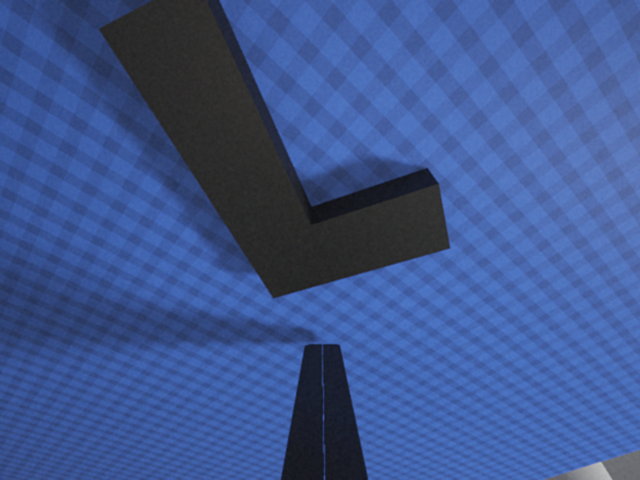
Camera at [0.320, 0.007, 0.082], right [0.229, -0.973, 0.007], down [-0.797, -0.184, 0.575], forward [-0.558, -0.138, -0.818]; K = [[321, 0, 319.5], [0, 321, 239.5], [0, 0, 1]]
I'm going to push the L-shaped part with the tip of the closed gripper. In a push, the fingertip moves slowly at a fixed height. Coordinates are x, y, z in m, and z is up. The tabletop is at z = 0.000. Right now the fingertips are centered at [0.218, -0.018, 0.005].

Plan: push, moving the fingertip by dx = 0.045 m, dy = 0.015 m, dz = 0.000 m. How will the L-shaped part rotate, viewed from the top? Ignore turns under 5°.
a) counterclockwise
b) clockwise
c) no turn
c

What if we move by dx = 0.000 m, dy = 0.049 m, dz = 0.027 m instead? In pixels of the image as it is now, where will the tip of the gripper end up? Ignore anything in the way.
[163, 403]

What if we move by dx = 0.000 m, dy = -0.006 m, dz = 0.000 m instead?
[337, 351]
